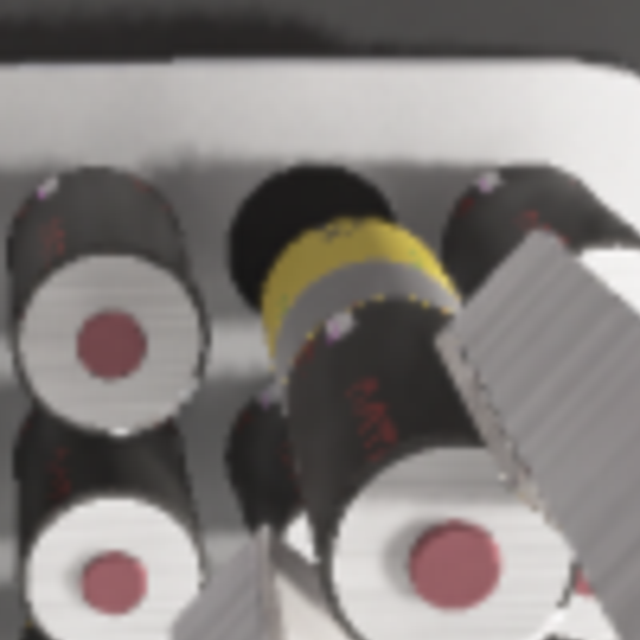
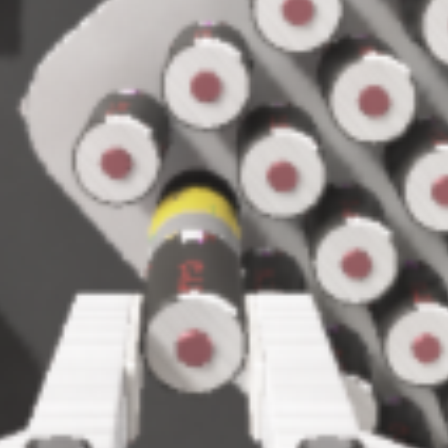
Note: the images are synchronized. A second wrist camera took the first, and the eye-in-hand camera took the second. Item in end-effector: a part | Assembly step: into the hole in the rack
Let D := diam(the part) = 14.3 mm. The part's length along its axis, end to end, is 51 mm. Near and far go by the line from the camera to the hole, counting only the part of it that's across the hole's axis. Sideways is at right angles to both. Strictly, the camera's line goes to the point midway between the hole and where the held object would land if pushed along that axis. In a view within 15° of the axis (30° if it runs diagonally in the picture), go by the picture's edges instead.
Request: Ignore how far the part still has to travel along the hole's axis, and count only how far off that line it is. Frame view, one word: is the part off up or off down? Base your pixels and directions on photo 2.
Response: up
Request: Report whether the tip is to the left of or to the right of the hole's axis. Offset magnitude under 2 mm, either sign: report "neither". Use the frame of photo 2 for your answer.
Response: neither
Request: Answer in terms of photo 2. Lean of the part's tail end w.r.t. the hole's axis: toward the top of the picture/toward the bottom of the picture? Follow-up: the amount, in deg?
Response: 3 deg down
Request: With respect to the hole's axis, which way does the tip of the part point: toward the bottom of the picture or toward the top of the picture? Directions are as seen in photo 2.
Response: up
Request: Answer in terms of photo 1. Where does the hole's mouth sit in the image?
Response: (314, 249)
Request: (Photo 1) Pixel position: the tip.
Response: (355, 309)
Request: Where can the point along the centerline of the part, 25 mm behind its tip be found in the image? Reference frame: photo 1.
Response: (396, 412)
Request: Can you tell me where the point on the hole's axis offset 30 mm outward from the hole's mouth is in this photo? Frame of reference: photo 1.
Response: (375, 353)
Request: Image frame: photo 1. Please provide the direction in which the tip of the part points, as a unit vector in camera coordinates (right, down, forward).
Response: [0.00, -0.36, 0.93]
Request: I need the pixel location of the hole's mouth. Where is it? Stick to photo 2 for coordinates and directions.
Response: (198, 210)
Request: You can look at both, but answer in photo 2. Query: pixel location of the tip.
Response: (194, 230)
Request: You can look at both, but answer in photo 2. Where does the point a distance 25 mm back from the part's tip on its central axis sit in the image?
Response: (194, 281)
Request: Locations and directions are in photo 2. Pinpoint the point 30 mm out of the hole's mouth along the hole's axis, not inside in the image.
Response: (192, 256)
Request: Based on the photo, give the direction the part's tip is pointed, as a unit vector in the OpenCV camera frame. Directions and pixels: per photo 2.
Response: [0.00, -0.35, 0.94]
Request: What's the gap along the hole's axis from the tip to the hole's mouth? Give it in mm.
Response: 17.1 mm
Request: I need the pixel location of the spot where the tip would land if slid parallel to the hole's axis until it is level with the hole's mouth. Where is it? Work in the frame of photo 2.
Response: (197, 205)
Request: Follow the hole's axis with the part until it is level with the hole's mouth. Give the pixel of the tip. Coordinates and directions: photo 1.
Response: (322, 254)
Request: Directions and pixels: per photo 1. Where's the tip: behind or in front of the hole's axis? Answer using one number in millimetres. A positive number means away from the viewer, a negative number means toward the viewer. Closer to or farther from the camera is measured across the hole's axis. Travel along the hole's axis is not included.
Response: 0.8
